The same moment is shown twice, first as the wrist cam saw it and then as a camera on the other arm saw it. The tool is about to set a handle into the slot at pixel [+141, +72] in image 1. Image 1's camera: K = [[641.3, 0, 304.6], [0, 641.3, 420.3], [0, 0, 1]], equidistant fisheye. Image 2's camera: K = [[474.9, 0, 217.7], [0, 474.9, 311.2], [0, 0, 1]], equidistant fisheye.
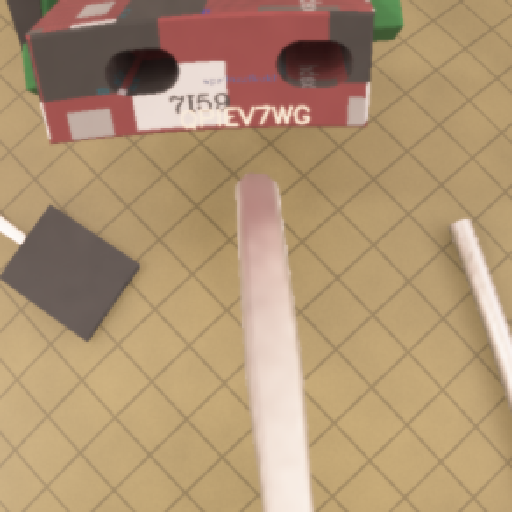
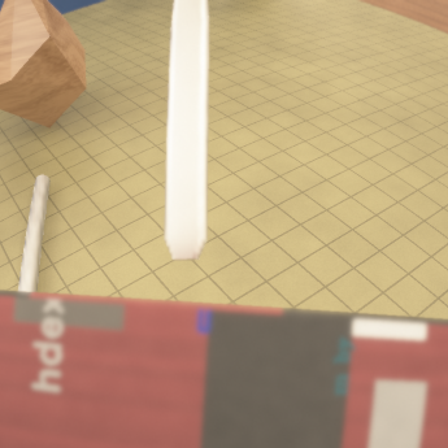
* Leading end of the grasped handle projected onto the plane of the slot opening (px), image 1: (257, 157)
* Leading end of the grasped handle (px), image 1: (256, 177)
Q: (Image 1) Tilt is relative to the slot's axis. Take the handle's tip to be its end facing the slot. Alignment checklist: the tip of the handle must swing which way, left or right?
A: right
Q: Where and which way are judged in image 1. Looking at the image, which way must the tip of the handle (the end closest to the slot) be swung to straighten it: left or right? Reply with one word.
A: right
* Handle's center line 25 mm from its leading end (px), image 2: (187, 137)
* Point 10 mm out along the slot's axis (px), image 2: (314, 242)
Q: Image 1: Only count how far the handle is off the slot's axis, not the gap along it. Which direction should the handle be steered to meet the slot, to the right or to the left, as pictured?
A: It should be steered to the left.
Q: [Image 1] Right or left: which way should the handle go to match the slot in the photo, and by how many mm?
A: Left, 27 mm
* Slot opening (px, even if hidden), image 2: (310, 311)
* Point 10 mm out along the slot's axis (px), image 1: (132, 91)
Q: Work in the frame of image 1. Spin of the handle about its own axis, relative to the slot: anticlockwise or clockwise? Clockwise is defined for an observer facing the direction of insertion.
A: Clockwise
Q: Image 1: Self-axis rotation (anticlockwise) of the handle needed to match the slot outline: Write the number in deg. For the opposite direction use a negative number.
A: 6.5
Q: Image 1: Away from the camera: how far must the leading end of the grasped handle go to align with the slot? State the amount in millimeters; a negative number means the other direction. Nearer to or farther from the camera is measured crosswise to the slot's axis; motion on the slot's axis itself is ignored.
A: -15
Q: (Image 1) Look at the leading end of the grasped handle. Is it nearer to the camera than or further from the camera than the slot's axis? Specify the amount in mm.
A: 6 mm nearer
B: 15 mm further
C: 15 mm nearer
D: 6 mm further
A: B
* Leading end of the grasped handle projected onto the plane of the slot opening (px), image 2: (182, 305)
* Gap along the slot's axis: 9 mm
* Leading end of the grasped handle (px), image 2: (185, 259)
